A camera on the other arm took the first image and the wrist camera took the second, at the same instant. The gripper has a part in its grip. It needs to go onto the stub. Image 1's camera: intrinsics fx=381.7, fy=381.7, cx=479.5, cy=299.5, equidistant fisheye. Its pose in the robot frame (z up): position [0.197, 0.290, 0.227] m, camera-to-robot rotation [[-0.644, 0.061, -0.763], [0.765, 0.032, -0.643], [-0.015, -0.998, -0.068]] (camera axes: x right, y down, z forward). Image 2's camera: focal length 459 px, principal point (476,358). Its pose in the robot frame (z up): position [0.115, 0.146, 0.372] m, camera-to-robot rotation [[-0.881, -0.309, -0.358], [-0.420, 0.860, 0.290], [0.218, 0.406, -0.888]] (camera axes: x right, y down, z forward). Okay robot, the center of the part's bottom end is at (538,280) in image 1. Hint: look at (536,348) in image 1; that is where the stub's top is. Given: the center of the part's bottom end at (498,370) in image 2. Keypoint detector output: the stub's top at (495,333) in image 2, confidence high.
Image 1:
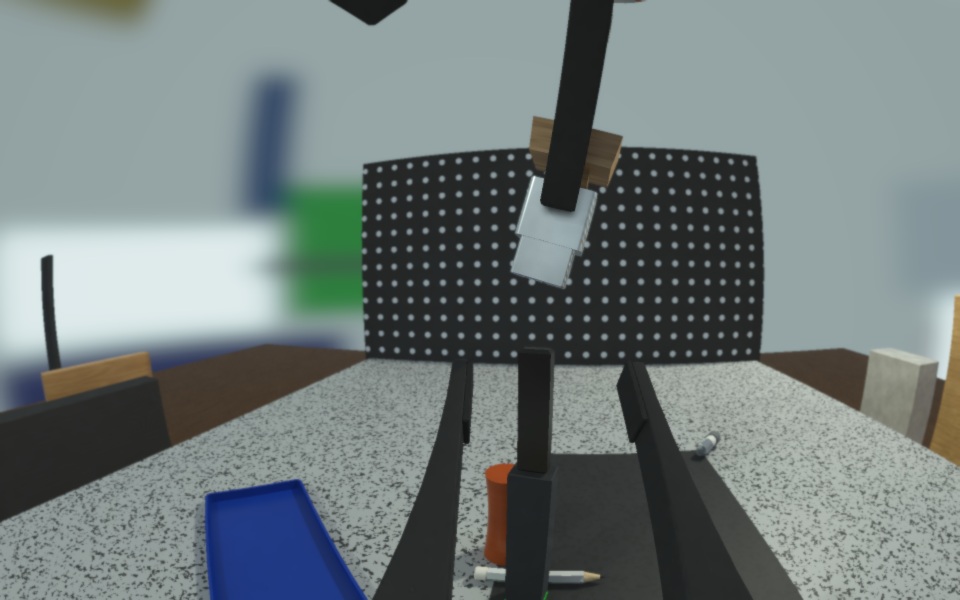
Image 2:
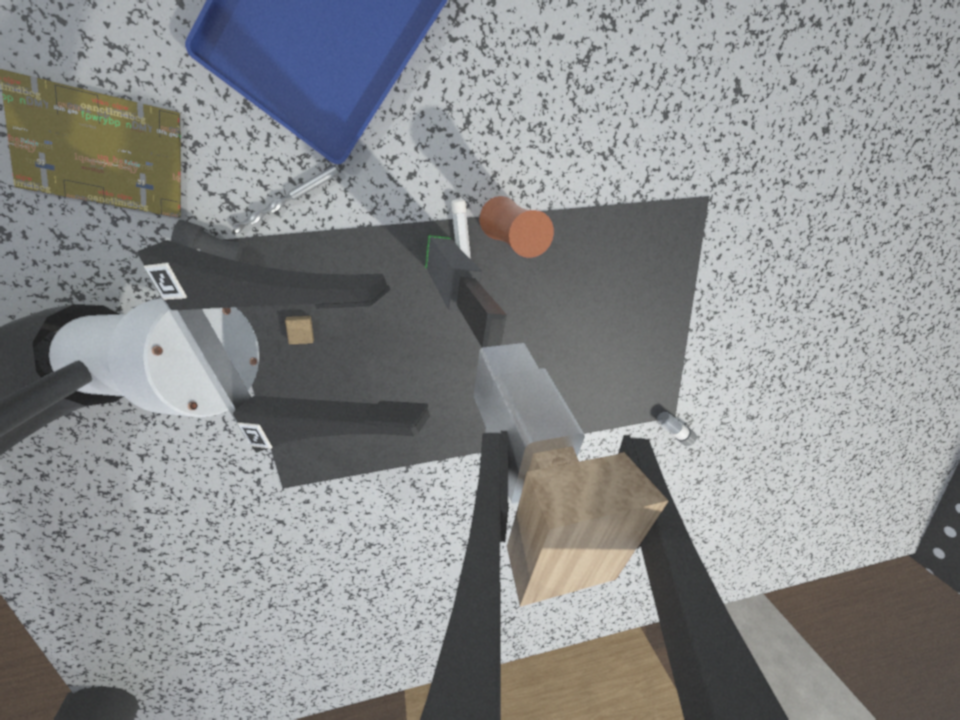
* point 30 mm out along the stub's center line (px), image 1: (536,287)
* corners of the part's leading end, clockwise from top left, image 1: (509,271), (563,287), (564,289), (516,274)
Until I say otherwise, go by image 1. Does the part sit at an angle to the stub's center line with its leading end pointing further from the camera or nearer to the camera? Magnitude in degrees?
3 degrees nearer
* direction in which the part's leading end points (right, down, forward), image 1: [-0.29, 0.96, 0.06]
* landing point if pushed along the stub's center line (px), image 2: (478,338)
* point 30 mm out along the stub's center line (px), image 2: (515,361)
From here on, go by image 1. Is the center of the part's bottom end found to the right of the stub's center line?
yes
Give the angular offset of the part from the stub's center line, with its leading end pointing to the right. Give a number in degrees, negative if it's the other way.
-17
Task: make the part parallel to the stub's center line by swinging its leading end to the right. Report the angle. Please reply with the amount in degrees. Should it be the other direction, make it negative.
17
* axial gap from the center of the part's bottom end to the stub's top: 33.4 mm
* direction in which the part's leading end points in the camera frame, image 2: [-0.28, -0.64, 0.71]
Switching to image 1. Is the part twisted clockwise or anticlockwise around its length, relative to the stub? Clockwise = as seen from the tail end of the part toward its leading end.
anticlockwise
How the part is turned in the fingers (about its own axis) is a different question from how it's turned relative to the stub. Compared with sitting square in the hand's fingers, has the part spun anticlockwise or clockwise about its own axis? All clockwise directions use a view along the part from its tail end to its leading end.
clockwise
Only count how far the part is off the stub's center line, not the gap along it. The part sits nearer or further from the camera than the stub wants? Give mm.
Nearer, 7.7 mm.
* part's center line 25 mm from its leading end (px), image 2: (522,420)
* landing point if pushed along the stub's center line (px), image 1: (538,351)
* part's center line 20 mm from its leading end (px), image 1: (550,240)
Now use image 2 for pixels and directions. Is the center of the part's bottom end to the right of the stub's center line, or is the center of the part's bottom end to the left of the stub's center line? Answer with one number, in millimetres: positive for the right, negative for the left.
-7.6
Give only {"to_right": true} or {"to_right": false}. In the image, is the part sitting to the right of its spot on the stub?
{"to_right": false}
